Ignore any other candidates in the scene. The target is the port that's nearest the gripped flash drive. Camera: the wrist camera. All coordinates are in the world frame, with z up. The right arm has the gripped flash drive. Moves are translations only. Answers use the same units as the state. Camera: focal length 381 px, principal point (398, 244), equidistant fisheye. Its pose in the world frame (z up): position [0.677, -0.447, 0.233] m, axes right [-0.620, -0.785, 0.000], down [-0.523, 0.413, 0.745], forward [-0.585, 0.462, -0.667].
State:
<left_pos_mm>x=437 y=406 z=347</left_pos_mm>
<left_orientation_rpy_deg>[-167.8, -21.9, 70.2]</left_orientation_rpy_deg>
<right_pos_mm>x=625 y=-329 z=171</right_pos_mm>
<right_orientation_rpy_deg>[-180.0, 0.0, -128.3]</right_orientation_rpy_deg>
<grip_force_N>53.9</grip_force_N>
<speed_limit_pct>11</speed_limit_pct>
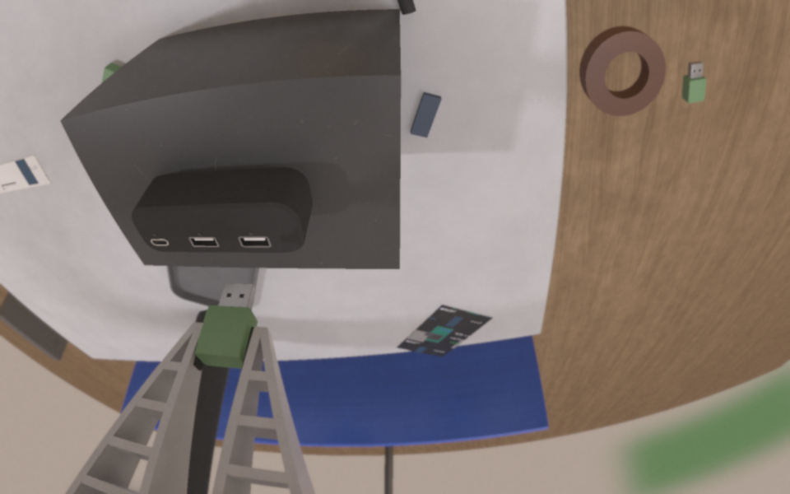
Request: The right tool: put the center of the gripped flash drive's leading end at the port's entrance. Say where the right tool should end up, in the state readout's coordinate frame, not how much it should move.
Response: x=625 y=-329 z=148
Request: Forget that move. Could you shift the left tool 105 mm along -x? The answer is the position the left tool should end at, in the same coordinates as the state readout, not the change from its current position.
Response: x=332 y=406 z=347
